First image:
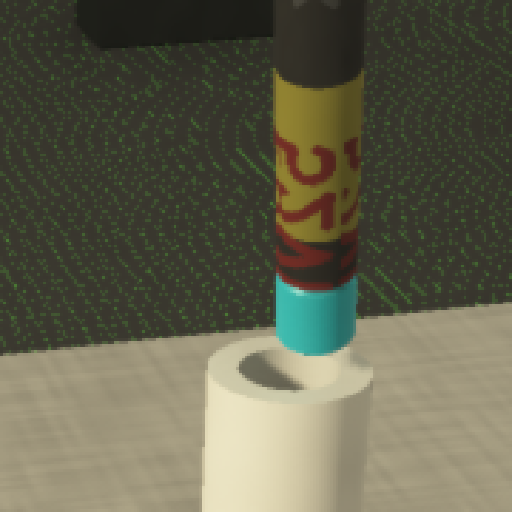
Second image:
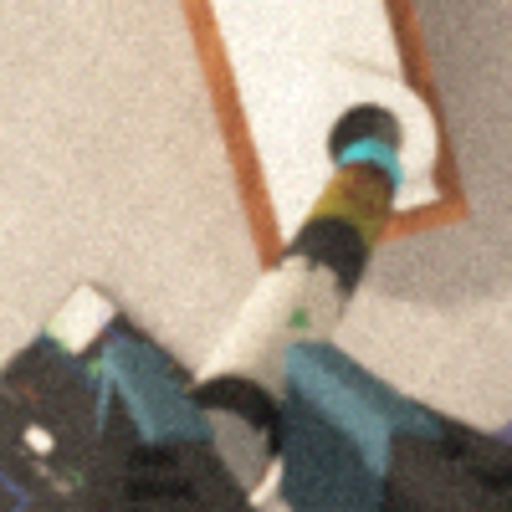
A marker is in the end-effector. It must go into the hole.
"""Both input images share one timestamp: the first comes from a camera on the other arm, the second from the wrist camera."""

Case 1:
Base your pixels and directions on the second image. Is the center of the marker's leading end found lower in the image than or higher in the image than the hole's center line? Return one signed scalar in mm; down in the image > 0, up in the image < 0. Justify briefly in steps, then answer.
Leading end at [372, 172], hole at [368, 144]
Gap along the axis ≈ 6.8 mm
Pushed straight in, it lands at [367, 167]
Its miss has a component of 22.4 px down in the image
Scale that way ≈ 5.39 px/mm
Offset = 22.4 / 5.39 = 4.2 mm
So: 4.2

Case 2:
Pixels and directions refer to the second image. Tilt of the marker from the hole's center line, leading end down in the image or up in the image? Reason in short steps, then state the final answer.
Leading end at [372, 172]
50 mm back along its center line: [325, 258]
If it were straight, that would be at [419, 224]
The difference has a component of 40.8 px down in the image
At about 6.81 px/mm, that's 40.8 / 6.81 = 6.0 mm
Its tail end leans asin(6.0 / 50) = 7° that way, so its leading end points up in the image
So: up
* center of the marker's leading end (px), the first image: [315, 334]
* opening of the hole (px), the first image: [289, 368]
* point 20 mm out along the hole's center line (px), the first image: [296, 246]
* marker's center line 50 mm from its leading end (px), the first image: [319, 49]
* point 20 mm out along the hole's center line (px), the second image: [384, 159]
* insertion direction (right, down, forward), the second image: [0.17, -0.21, 0.96]
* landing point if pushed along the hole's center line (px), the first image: [312, 375]
